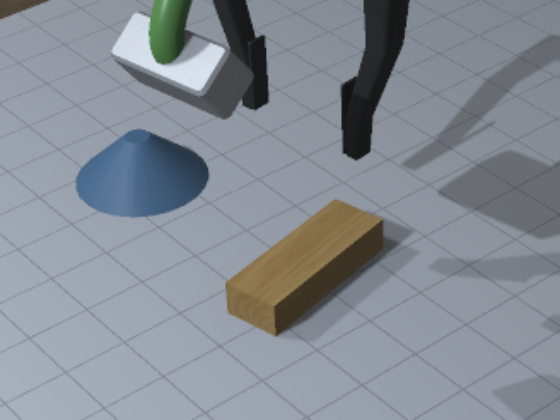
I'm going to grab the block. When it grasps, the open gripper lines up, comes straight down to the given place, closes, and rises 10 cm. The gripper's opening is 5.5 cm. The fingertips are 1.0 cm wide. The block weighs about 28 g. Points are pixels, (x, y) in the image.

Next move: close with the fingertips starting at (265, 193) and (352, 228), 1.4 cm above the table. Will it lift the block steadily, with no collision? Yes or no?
No
